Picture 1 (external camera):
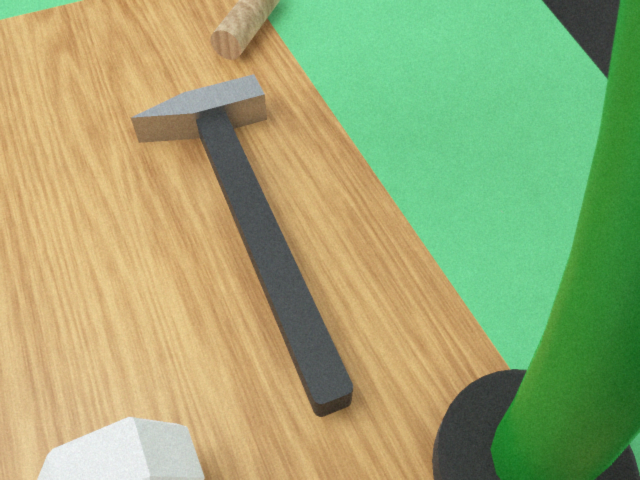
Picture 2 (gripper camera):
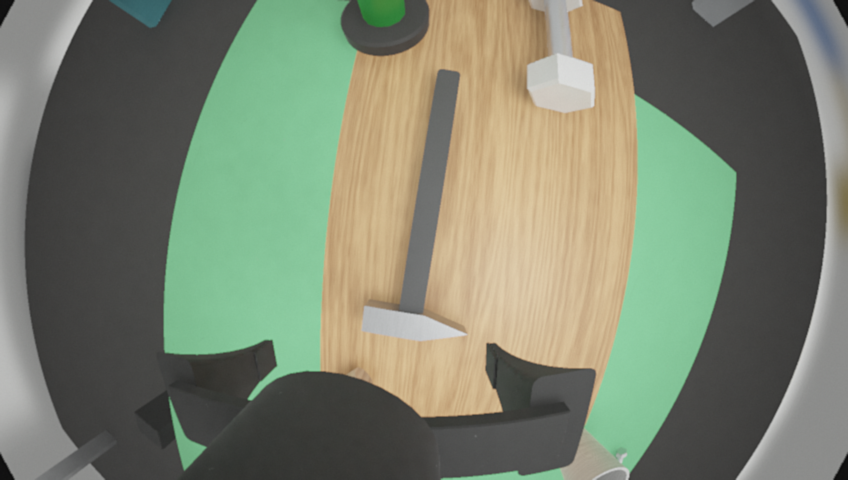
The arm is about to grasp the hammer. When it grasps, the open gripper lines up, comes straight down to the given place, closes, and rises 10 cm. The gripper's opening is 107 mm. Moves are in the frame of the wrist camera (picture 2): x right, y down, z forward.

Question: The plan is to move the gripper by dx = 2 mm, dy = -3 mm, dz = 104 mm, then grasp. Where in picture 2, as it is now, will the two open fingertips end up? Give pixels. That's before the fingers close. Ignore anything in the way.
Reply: (334, 305) and (462, 304)

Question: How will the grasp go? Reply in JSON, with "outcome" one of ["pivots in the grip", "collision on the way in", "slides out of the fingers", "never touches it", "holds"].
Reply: {"outcome": "never touches it"}
